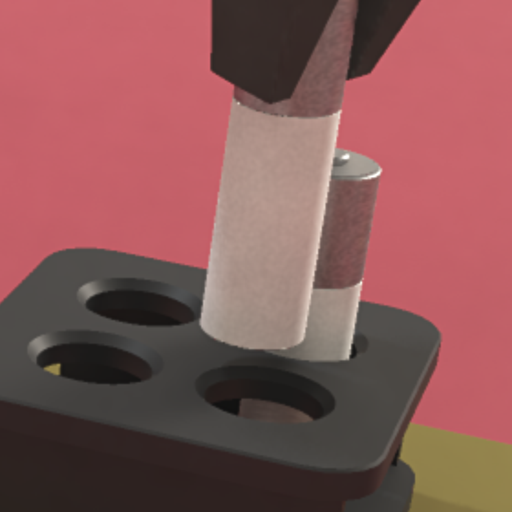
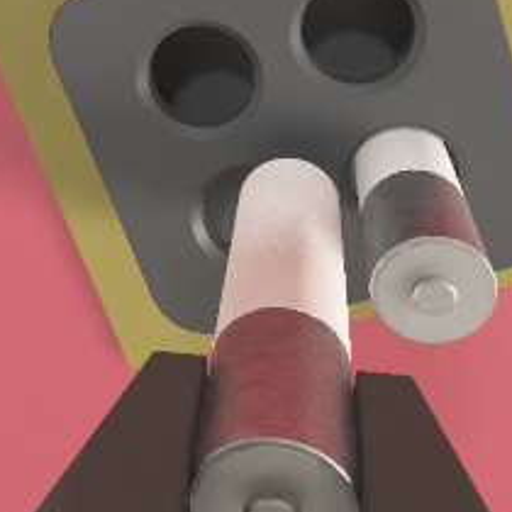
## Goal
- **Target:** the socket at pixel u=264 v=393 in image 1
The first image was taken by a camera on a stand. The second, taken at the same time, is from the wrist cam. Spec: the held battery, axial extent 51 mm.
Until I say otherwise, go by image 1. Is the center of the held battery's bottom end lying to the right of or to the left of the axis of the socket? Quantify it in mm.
left, 3.0 mm
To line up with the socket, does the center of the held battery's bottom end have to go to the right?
yes
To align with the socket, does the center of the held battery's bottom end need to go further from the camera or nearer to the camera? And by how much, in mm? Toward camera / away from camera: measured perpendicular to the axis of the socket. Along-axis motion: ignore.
nearer, 8.2 mm
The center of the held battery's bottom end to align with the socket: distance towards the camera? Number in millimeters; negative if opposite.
8.2
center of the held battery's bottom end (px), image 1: (251, 331)
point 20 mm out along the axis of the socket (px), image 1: (286, 256)
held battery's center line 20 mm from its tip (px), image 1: (272, 195)
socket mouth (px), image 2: (252, 220)
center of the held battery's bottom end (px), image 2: (289, 202)
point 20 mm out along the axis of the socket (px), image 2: (241, 302)
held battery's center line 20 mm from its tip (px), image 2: (284, 287)
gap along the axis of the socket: 5.4 mm
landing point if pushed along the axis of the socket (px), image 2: (290, 184)
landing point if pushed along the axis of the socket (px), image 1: (246, 367)
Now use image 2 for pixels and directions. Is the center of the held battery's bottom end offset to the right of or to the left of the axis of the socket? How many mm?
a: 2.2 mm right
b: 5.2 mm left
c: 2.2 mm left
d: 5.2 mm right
d
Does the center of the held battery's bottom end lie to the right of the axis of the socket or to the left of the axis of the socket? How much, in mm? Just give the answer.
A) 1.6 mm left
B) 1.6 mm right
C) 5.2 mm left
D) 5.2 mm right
D
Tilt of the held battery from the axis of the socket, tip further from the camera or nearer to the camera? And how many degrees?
0 degrees
